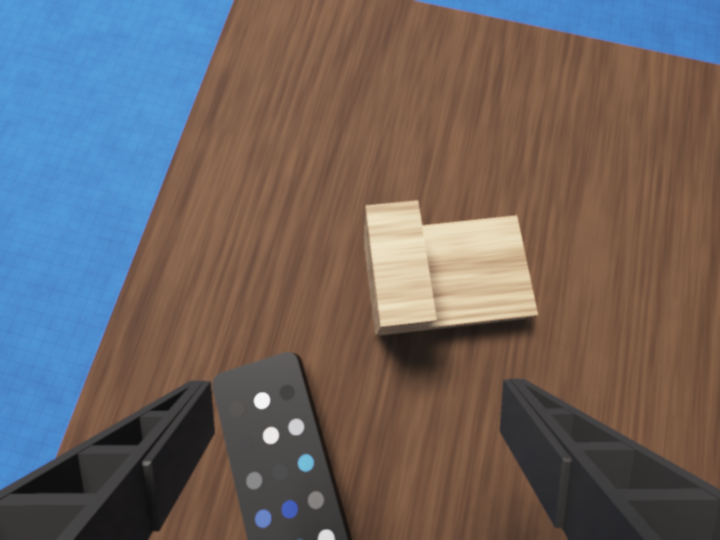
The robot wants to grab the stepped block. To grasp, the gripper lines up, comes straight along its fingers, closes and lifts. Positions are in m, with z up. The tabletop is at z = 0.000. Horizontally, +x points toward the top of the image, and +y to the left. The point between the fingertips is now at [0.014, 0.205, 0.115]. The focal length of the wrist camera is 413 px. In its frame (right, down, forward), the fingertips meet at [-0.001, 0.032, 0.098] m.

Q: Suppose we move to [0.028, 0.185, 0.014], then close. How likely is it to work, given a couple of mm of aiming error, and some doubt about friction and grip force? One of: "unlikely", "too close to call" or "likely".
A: unlikely

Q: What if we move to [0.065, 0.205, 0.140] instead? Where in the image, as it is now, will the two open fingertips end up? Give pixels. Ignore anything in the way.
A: [193, 159] and [521, 159]
